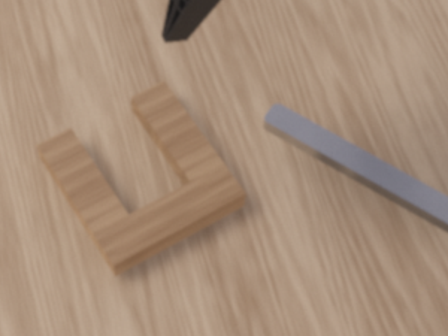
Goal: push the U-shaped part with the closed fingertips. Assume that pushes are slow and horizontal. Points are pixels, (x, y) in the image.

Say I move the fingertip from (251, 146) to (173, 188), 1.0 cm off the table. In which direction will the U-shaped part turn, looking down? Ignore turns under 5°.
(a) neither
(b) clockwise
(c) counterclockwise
b
